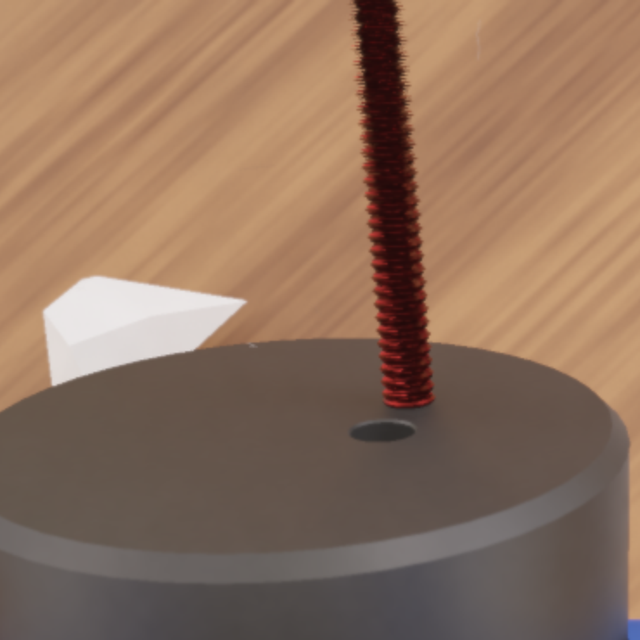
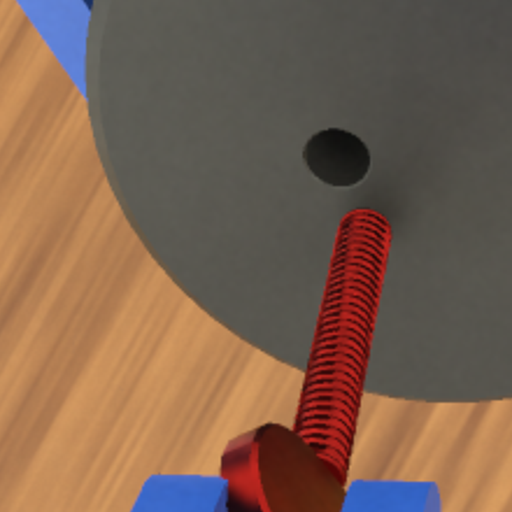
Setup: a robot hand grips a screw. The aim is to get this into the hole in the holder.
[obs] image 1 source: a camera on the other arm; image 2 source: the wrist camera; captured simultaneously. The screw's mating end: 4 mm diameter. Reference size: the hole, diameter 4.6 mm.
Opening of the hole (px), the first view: (382, 430)
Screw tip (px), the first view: (409, 402)
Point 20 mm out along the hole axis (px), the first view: (360, 136)
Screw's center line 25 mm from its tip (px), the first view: (379, 41)
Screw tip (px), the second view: (365, 229)
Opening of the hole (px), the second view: (337, 159)
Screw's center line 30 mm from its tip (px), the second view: (311, 493)
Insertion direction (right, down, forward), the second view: [0.04, -0.63, 0.77]
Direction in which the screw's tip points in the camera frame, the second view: [0.01, -0.65, 0.76]
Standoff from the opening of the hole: 0.2 mm
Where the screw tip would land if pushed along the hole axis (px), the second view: (366, 228)
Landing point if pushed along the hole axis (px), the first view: (409, 405)
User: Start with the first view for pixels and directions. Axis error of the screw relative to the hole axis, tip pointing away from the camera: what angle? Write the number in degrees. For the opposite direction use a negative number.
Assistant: -2
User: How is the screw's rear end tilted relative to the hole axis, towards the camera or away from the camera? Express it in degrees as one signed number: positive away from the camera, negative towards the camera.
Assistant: 2
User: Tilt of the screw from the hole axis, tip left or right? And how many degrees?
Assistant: Right, 1°
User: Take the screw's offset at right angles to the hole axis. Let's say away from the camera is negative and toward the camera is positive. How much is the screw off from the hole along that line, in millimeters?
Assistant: -5.4 mm
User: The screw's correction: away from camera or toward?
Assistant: Toward the camera.
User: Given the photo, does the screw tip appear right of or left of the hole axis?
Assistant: Right
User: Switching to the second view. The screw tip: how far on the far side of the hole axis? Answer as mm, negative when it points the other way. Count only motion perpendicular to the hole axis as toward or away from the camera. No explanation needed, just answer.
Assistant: 4.8
